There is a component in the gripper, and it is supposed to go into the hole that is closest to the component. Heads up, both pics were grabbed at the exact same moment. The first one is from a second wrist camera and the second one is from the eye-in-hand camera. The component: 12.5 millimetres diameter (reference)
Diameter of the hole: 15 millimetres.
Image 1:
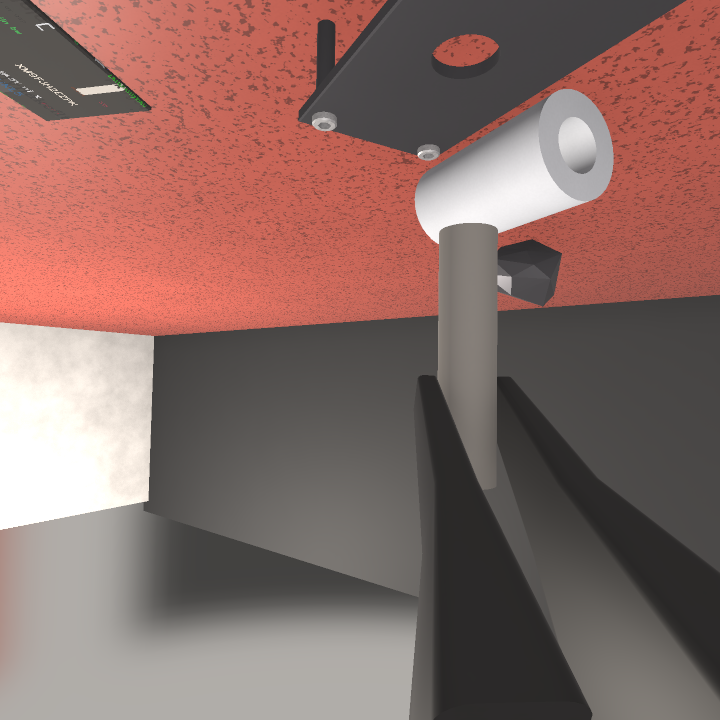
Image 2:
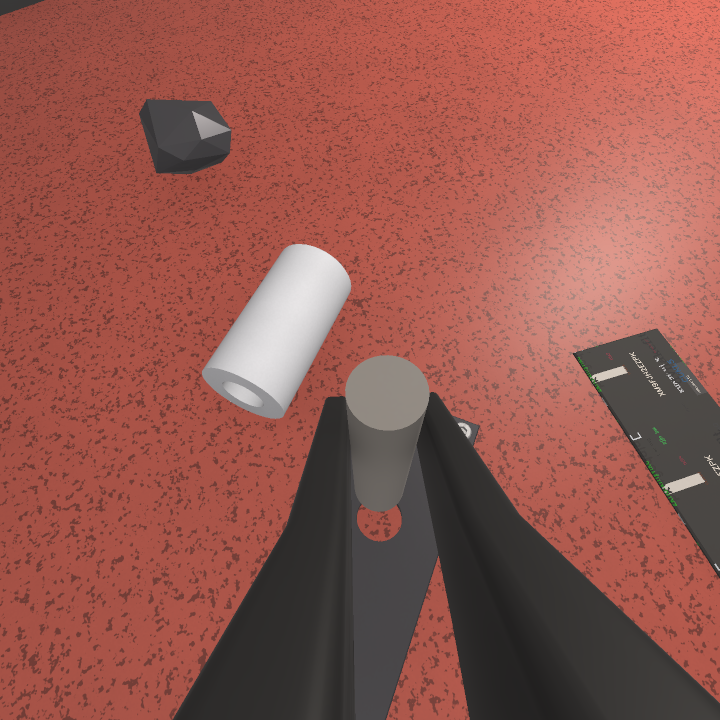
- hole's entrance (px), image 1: (465, 58)
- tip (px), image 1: (468, 231)
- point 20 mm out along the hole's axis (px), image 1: (464, 147)
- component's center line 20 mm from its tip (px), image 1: (467, 323)
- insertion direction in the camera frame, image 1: [0.02, -1.00, 0.04]
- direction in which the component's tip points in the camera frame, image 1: [0.02, -1.00, 0.04]
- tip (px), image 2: (379, 486)
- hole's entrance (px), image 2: (379, 517)
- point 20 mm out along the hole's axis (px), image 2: (380, 503)
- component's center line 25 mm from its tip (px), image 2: (381, 454)
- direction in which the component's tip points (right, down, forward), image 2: [0.03, 0.49, 0.87]
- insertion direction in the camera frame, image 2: [0.03, 0.50, 0.87]
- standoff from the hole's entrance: 38.6 mm
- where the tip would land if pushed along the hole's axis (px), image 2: (376, 517)
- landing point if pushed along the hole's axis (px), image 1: (469, 58)

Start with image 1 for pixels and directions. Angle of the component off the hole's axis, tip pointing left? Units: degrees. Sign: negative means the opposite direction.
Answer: 0.0

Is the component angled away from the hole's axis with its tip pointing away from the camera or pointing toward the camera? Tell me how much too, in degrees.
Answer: 0.0 degrees

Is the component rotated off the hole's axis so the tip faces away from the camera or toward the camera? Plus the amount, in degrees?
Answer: 0.0 degrees

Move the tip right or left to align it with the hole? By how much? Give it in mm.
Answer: 0.9 mm left

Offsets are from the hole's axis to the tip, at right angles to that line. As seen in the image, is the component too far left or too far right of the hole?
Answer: Too far right
